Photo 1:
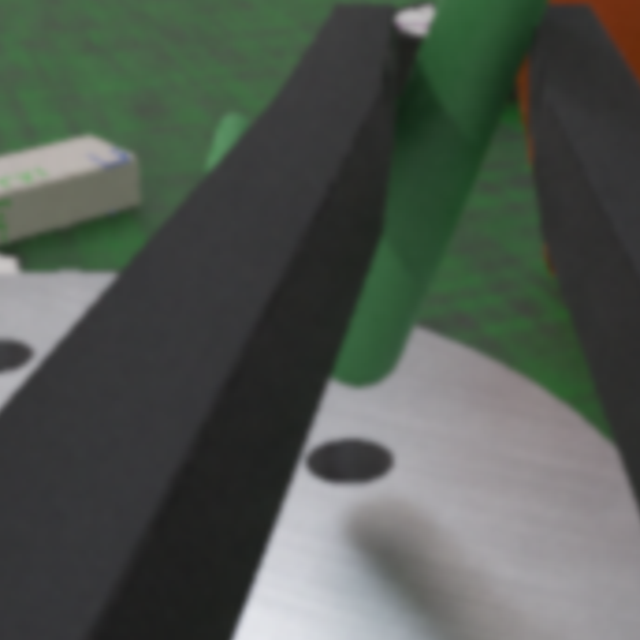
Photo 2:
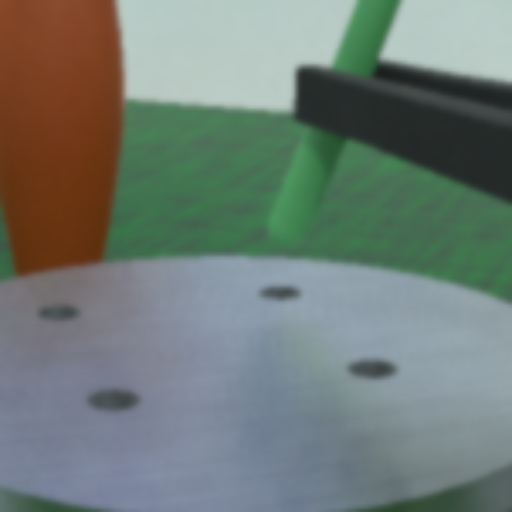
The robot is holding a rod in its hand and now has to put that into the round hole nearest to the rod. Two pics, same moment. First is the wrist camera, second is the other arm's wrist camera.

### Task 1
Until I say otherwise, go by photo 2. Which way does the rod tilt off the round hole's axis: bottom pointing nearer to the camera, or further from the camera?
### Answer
nearer
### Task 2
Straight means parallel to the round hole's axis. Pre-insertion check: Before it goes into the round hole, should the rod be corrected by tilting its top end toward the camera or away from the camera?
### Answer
Its top end should be tilted 6° toward the camera.
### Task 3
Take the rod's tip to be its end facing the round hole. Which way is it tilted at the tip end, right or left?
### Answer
left
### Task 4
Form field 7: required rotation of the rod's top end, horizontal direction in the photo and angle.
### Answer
Left, 21°
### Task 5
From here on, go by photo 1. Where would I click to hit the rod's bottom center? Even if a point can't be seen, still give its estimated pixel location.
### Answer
(346, 375)
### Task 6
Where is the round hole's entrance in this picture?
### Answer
(349, 461)
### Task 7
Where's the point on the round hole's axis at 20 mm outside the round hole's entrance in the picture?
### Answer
(343, 255)
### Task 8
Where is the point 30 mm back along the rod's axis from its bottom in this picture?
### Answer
(461, 83)
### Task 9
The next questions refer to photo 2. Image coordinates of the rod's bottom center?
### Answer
(280, 247)
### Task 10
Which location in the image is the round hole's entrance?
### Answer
(280, 292)
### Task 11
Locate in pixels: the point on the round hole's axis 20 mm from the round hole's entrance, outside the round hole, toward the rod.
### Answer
(281, 186)
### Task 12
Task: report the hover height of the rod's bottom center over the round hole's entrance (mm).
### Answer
8.7 mm
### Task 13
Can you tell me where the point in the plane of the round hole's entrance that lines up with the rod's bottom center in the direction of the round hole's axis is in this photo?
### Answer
(280, 292)
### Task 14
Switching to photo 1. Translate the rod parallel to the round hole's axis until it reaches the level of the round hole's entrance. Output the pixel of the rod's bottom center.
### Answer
(349, 460)
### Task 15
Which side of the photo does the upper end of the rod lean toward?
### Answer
The right.
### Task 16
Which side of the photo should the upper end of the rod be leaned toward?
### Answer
The left.
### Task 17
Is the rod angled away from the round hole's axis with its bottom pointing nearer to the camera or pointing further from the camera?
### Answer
further
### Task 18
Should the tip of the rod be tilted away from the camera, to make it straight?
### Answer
No
